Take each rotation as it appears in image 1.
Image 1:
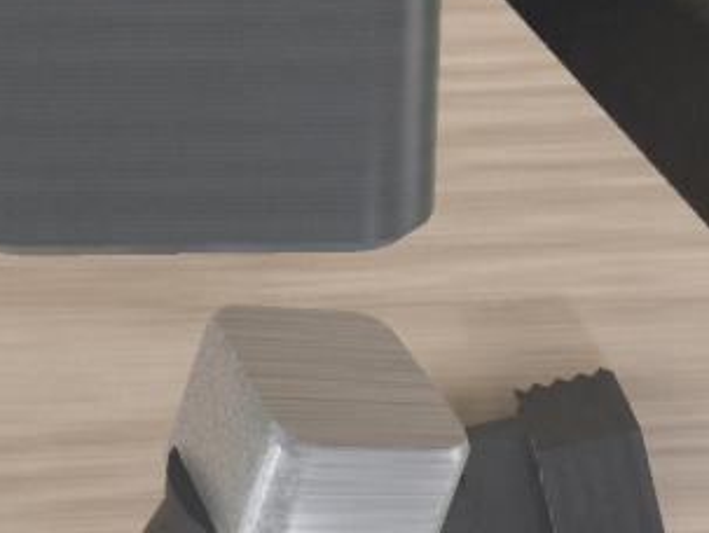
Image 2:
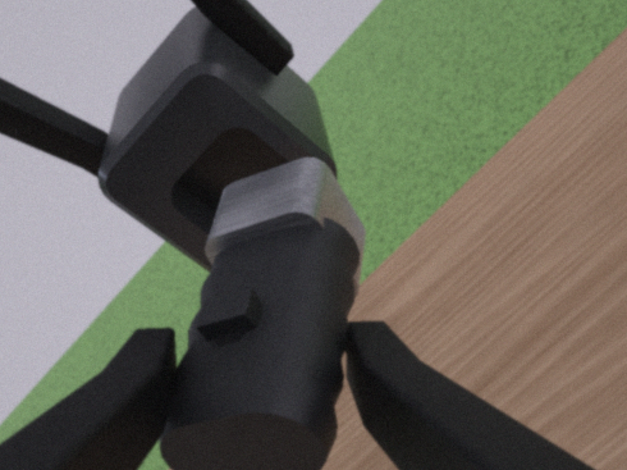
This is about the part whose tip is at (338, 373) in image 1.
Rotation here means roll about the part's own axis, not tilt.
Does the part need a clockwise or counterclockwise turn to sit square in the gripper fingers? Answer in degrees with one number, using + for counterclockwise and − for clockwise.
+28
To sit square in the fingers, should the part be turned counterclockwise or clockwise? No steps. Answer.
Counterclockwise
